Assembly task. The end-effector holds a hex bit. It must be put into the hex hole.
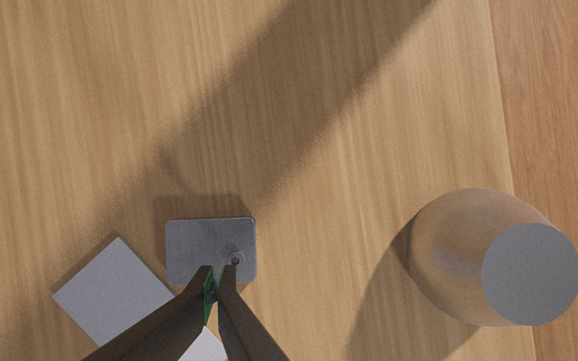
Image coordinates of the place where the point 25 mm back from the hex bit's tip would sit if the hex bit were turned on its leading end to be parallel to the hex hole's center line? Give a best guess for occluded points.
[219, 273]
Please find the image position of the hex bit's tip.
[227, 261]
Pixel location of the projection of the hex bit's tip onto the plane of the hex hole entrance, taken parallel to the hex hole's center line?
[228, 259]
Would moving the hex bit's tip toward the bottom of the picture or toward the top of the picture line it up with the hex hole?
Down
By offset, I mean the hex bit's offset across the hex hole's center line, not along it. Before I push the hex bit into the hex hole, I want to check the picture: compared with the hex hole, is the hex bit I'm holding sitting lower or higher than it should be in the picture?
higher
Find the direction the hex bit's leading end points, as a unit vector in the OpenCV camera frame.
[-0.09, -0.01, 1.00]
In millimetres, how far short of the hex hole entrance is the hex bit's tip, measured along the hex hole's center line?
Unclear when looking along the axis: roughly 0 to 11 mm. A look from the side would help.
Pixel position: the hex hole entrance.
[234, 261]
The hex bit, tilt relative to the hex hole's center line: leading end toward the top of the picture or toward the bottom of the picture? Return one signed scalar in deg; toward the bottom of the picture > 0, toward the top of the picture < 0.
0
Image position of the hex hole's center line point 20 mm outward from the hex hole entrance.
[229, 270]
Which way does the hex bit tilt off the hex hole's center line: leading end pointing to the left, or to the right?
Left
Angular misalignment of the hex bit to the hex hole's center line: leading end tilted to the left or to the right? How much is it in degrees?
3° left
